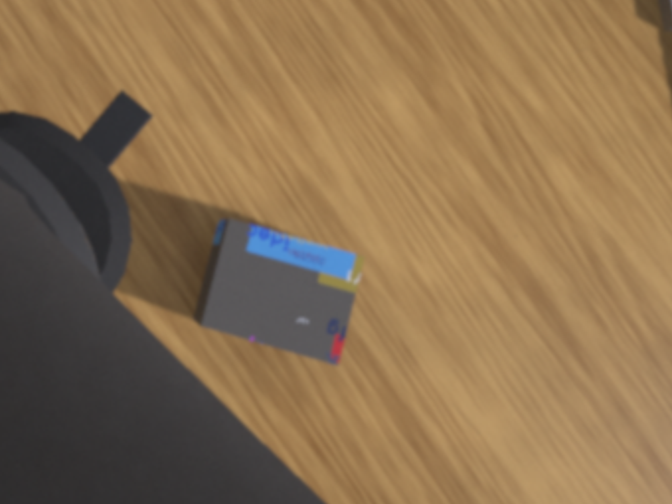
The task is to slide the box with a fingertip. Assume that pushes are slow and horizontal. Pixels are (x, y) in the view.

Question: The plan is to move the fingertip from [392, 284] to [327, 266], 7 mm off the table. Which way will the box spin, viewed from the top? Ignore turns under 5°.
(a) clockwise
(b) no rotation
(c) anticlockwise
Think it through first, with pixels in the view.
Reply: In the view, it goes mostly left.
The center of mass is at [275, 289].
The push's line passes above the center of mass.
Pushing left, above the center of mass, turns it counterclockwise.
Answer: c
